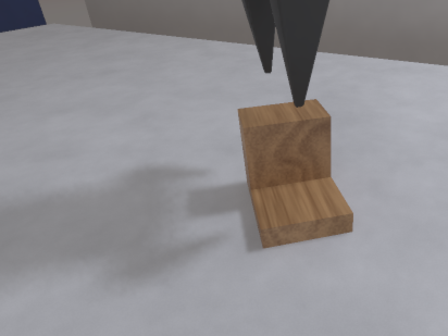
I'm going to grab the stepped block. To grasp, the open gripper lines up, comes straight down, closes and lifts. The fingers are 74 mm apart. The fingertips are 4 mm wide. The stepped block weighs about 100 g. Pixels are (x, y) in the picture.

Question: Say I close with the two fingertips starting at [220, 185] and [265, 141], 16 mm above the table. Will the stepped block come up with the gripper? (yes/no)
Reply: no
